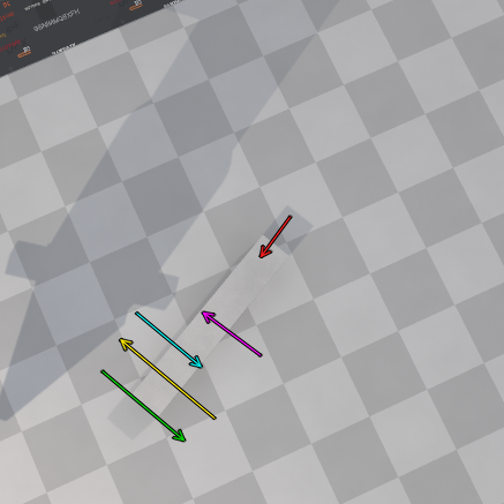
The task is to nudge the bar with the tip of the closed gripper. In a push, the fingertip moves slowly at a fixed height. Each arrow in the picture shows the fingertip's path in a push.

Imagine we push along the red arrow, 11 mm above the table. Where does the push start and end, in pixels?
From [290, 216] to [261, 256]

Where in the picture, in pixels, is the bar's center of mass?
[210, 325]

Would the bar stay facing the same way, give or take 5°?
Yes
